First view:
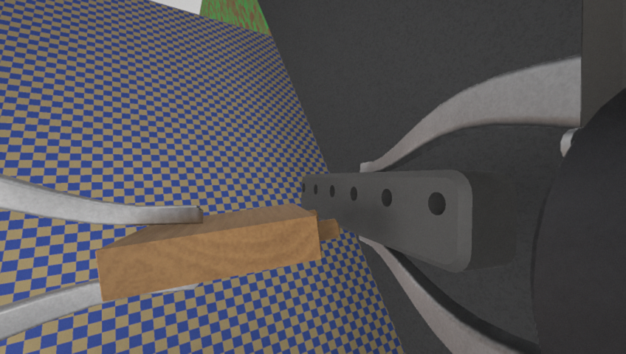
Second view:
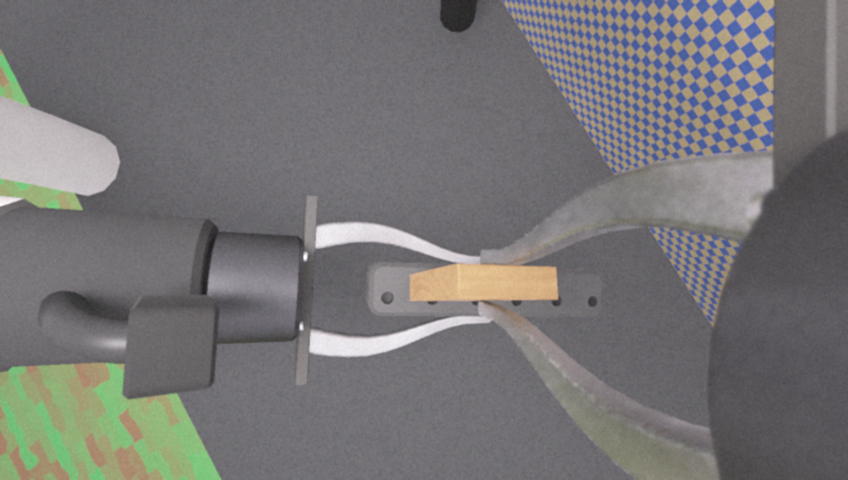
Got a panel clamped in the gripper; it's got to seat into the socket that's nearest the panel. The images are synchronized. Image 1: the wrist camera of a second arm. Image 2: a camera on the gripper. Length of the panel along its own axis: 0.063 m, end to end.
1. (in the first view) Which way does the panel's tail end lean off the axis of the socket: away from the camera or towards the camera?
Away
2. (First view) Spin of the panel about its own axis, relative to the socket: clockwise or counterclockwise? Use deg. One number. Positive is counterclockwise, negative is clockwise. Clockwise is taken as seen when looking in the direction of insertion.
1
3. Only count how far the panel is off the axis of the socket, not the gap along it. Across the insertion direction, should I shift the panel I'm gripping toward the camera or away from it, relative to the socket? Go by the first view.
I should shift it toward the camera.
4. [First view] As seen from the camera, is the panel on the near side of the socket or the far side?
far
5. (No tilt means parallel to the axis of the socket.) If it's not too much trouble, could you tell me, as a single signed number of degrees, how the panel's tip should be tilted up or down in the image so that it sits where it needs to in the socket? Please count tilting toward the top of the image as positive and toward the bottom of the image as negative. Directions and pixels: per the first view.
-7°
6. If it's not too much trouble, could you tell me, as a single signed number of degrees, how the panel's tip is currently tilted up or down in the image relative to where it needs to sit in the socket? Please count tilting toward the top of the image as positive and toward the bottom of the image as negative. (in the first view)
+7°
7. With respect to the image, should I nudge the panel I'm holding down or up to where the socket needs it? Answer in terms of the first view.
up
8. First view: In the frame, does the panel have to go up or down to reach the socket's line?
It has to go up in the frame.
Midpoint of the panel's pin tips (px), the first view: (326, 221)
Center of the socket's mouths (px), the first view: (408, 200)
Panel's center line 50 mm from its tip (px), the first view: (177, 246)
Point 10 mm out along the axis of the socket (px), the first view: (384, 200)
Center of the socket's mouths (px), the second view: (410, 298)
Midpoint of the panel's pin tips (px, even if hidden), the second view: (443, 288)
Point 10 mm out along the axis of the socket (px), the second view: (413, 300)
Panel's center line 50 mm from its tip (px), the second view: (492, 283)
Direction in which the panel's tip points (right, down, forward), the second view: [-0.35, 0.16, 0.92]
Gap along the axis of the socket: 26.6 mm
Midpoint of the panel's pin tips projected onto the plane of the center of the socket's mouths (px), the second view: (431, 284)
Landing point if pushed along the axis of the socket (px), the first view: (388, 219)
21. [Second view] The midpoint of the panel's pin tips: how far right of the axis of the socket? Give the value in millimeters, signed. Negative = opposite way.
12.5
